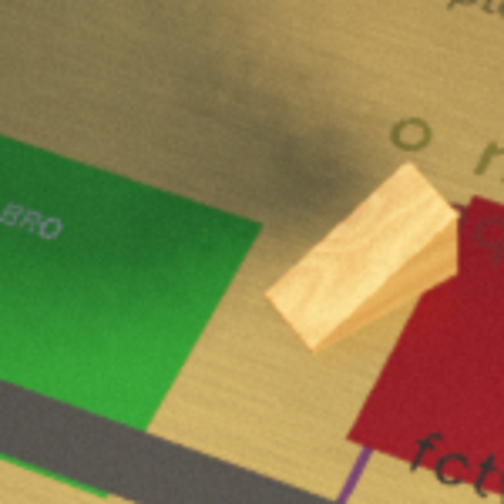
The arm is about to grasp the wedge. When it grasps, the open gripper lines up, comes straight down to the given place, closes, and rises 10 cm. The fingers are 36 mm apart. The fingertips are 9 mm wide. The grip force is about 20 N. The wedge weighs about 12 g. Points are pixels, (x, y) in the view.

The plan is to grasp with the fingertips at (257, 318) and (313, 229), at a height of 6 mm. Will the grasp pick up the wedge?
No.
